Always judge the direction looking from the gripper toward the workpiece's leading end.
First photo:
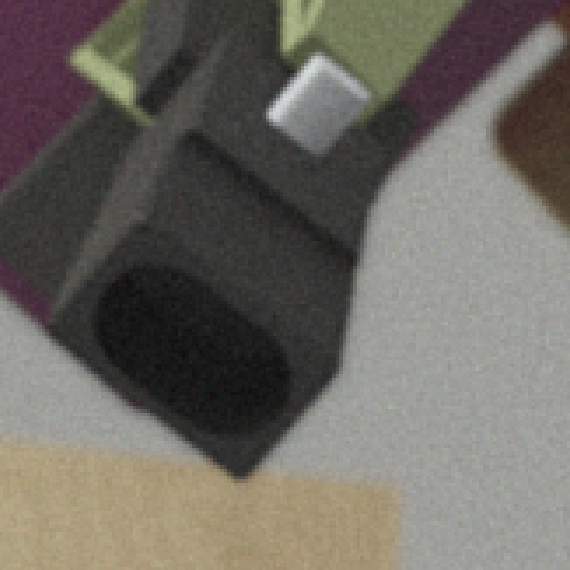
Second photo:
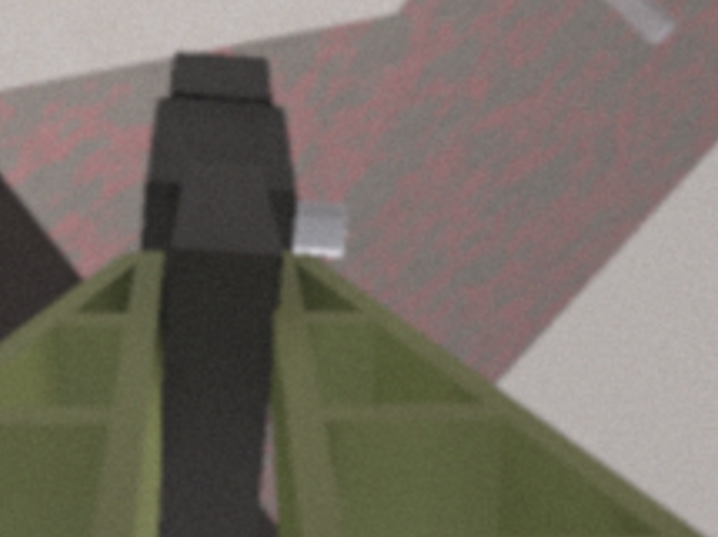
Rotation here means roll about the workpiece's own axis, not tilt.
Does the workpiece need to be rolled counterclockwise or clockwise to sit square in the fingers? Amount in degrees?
4.9 degrees counterclockwise
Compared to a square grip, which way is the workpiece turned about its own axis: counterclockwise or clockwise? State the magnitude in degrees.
4.9 degrees clockwise
